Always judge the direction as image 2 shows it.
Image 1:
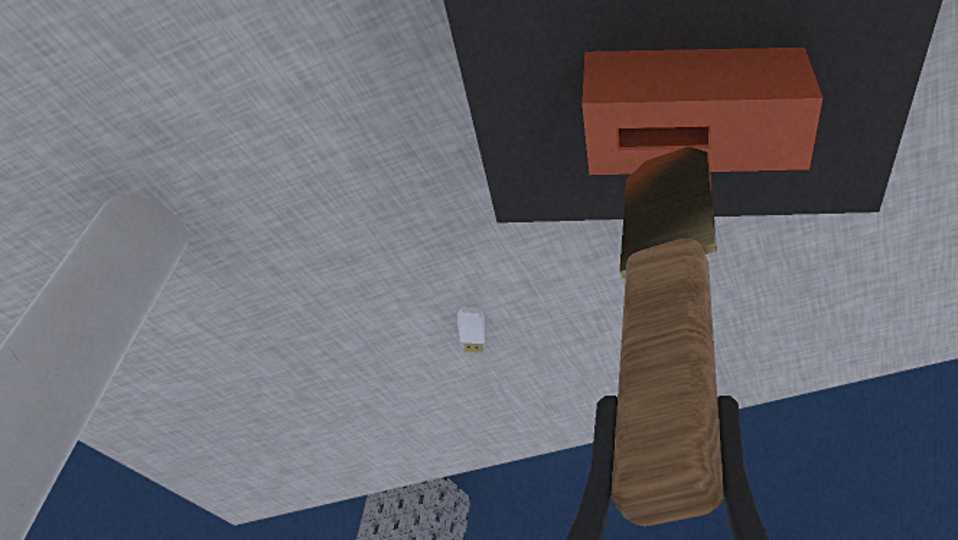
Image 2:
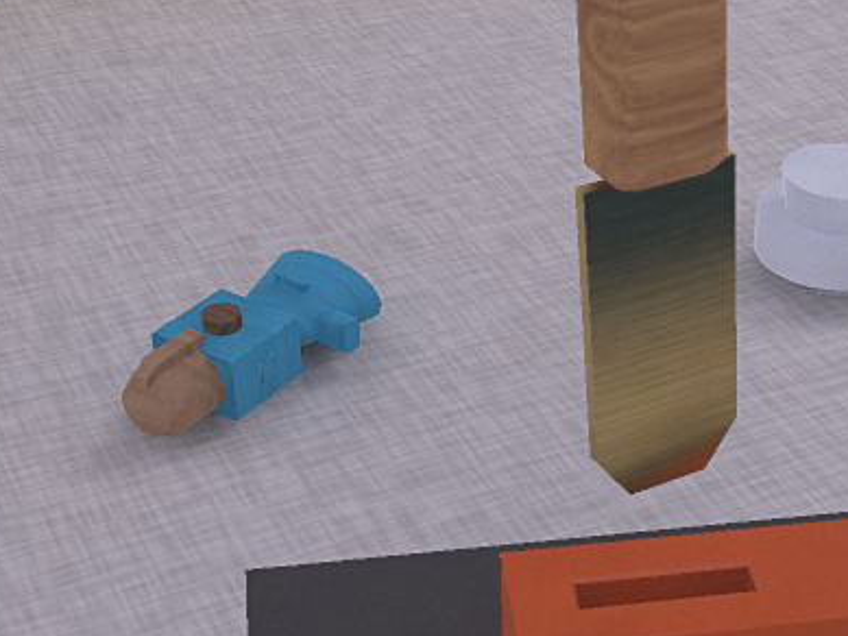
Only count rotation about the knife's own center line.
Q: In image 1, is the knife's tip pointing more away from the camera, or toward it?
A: Away

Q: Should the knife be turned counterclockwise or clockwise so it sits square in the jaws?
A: Clockwise

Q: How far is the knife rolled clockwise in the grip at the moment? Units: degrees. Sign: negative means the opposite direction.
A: -20

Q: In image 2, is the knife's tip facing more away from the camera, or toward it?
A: Away
